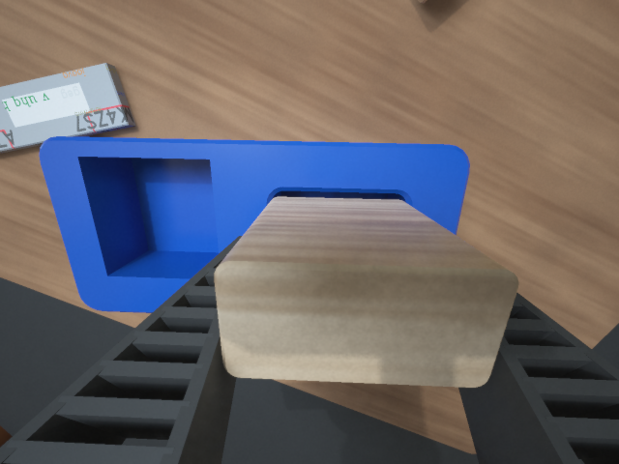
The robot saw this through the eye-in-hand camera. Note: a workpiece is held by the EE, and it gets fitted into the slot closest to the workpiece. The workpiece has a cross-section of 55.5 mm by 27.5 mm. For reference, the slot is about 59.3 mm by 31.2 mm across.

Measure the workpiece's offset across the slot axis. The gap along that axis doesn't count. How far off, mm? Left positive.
1 mm
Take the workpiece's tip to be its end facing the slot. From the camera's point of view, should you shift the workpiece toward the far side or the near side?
The far side
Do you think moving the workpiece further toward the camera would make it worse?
Yes
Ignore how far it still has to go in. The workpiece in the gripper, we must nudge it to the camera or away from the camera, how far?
Away from the camera, 1 mm.
